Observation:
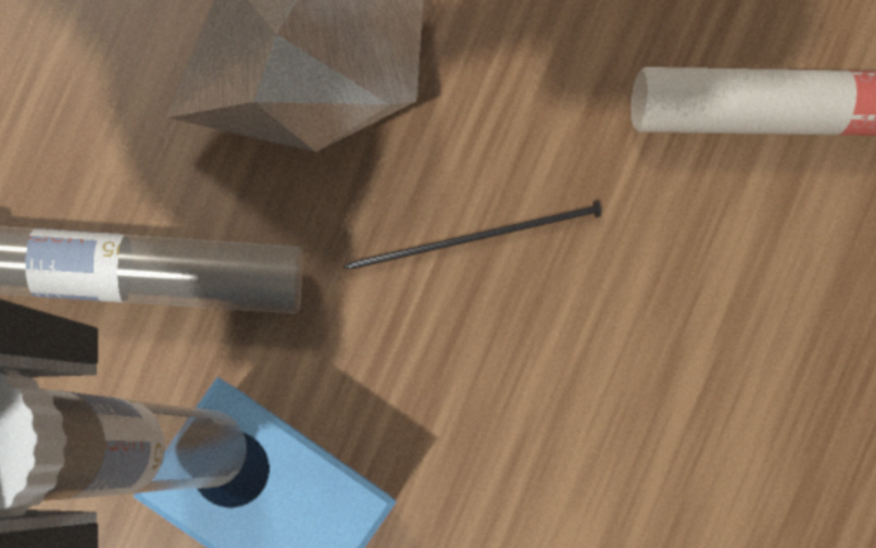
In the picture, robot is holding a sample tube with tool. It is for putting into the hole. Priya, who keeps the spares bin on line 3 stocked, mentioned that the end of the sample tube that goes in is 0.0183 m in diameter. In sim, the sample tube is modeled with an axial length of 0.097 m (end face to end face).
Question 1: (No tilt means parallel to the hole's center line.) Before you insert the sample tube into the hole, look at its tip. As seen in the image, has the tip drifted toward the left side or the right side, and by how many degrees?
The right side, 13 degrees
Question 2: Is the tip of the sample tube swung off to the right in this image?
Yes.
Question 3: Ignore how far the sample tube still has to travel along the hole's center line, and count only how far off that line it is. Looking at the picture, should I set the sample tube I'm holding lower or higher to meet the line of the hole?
lower
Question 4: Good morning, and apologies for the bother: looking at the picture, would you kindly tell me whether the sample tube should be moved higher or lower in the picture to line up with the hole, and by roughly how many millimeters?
Lower, by 5 mm
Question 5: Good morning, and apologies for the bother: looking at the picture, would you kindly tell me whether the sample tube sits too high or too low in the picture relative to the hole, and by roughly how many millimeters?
Too high, by 5 mm
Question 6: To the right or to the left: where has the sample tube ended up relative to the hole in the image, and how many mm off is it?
To the left, 4 mm
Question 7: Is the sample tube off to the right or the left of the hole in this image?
The left
